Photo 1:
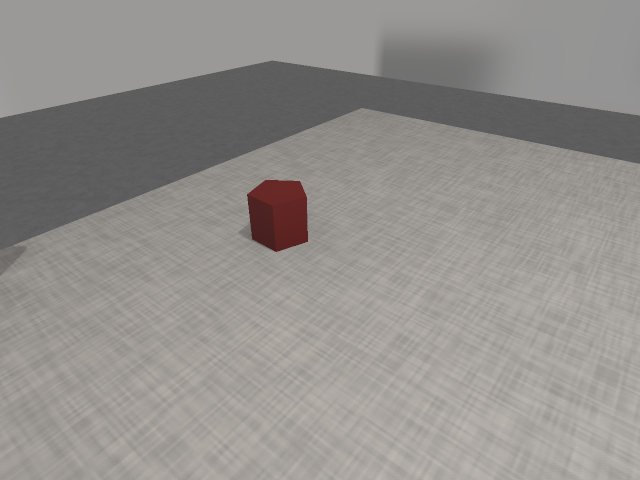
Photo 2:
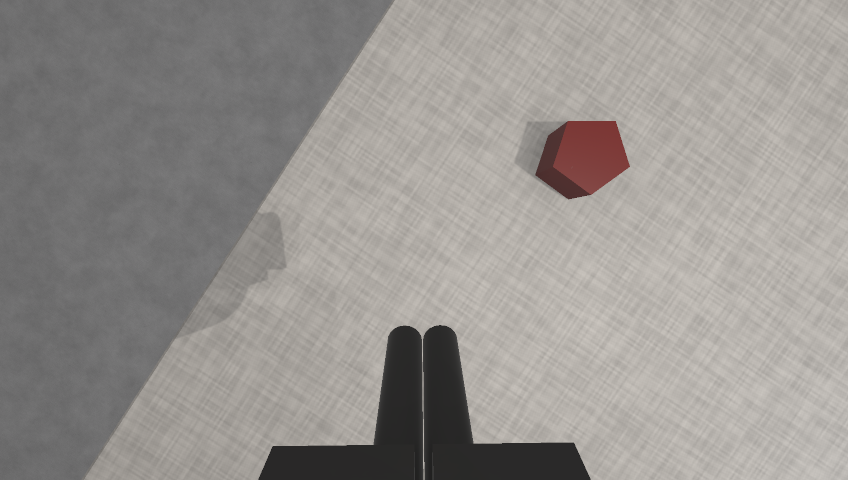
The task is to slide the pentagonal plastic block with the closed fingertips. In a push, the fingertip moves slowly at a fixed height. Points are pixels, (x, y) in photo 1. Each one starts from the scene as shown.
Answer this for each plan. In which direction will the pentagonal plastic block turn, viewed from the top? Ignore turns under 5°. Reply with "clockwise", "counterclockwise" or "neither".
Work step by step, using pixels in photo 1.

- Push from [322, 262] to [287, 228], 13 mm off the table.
Center of mass: [280, 214]
The line of the push goes through the center of mass.
That leaves almost no lever to turn it.
Answer: neither

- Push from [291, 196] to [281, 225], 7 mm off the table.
Center of mass: [280, 214]
The line of the push goes through the center of mass.
That leaves almost no lever to turn it.
Answer: neither
